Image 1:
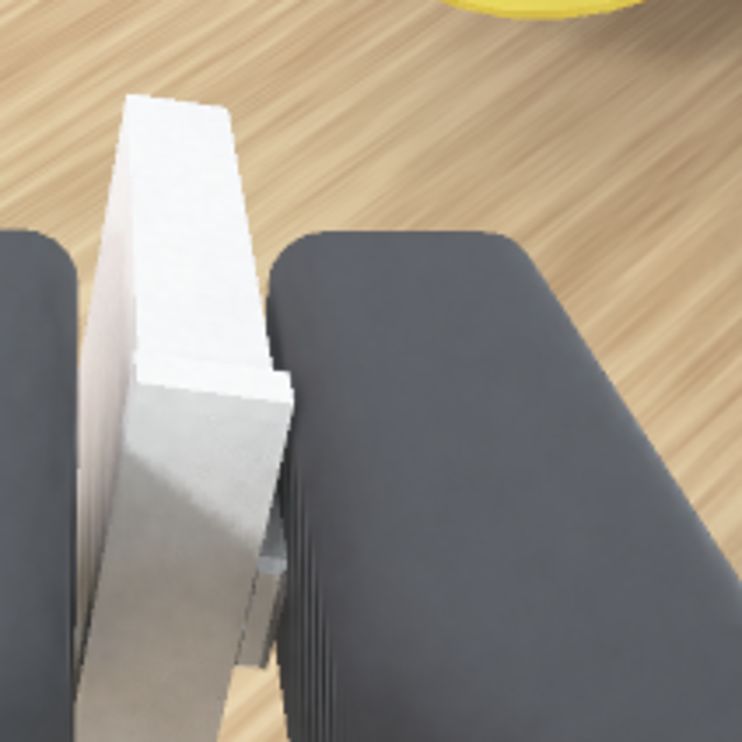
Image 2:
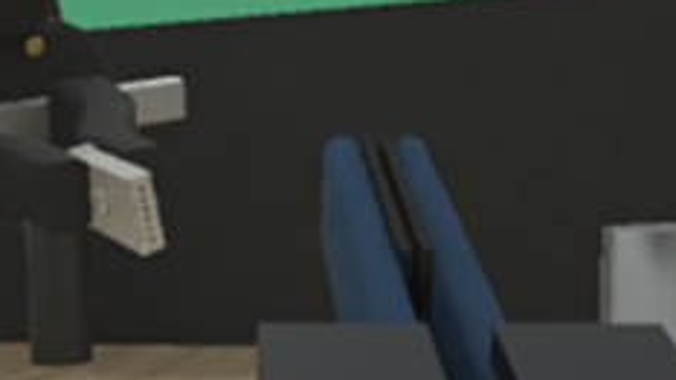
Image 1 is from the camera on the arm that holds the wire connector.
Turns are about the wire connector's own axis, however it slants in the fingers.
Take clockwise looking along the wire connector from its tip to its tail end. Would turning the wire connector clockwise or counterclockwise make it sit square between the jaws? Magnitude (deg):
9° clockwise

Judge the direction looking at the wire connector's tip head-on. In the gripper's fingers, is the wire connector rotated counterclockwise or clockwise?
counterclockwise

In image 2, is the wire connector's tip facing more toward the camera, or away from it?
toward

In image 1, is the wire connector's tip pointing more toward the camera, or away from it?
away
